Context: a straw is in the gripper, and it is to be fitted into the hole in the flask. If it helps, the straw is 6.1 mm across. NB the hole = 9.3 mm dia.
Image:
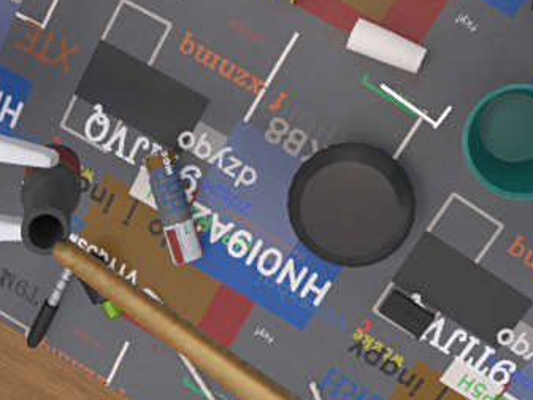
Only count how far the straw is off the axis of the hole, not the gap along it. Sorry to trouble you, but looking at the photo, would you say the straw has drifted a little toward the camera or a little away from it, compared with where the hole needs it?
away
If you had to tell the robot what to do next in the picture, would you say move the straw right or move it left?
I'd say move it left.
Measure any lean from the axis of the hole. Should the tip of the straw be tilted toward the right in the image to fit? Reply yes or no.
yes
